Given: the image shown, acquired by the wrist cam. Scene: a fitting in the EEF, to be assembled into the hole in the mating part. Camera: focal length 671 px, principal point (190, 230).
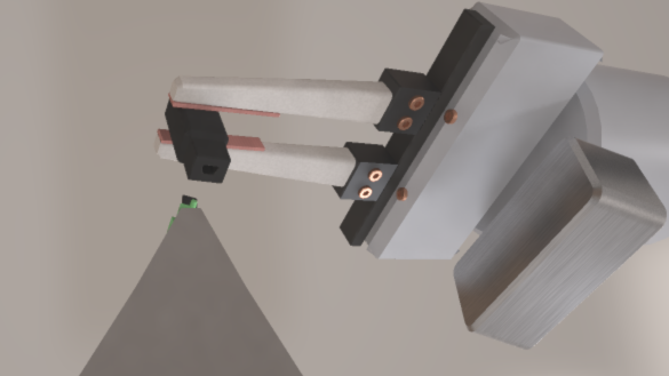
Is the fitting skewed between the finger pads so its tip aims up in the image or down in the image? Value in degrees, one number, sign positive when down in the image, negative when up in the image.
0.0
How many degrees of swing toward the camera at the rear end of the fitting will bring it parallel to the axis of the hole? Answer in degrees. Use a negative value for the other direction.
-20.3
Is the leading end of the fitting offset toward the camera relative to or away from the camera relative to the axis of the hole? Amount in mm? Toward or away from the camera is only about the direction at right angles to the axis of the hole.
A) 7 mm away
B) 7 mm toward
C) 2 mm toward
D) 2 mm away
C
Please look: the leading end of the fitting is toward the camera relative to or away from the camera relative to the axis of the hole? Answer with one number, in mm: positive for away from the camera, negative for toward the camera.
-2
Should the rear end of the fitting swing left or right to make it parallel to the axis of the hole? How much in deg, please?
5.5° right
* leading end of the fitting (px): (188, 199)
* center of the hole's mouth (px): (209, 170)
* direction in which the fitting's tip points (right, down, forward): [0.00, -0.43, 0.90]
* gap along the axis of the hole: 11 mm
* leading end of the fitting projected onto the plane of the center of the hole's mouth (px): (181, 173)
